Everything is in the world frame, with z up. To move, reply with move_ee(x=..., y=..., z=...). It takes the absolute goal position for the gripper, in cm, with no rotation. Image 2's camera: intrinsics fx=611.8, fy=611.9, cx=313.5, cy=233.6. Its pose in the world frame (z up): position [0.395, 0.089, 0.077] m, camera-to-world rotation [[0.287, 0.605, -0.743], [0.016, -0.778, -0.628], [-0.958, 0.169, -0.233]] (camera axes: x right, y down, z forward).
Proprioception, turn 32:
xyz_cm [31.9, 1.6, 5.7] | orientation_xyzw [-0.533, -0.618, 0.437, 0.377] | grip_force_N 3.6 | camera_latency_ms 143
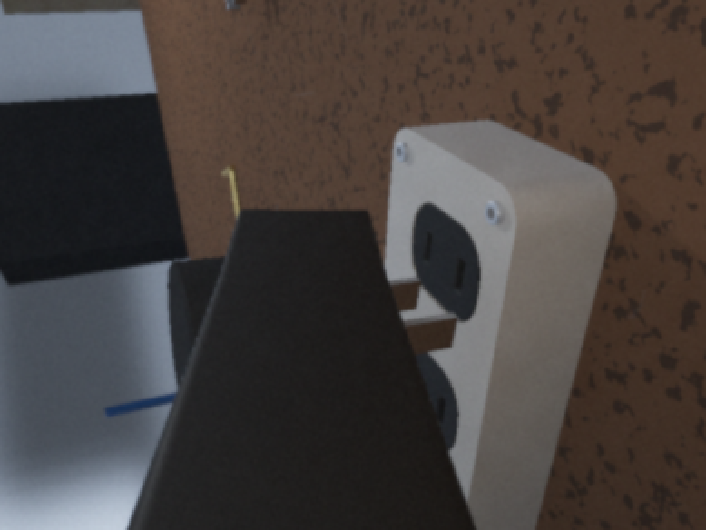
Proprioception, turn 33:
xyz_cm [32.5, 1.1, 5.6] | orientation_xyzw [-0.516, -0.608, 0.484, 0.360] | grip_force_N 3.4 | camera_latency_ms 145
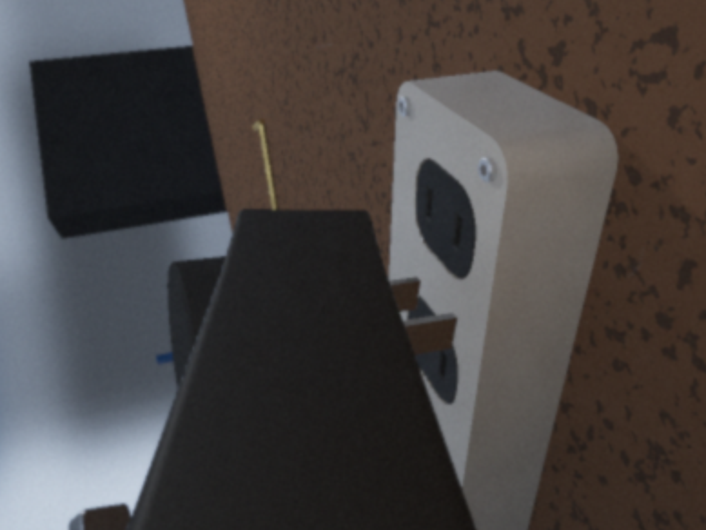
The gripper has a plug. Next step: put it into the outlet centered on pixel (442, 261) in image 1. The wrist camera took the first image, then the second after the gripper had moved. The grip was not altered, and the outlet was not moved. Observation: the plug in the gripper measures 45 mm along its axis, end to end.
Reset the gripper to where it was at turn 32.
move_ee(x=31.9, y=1.6, z=5.7)
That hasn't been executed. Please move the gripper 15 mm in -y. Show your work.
Now at [32.5, 1.1, 5.6]
Move by [0.0, -1.5, 0.0]
x: 32.5 + 0.0 = 32.5
y: 1.1 - 1.5 = -0.4
z: 5.6 + 0.0 = 5.6
Answer: move_ee(x=32.5, y=-0.4, z=5.6)
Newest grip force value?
3.4 N
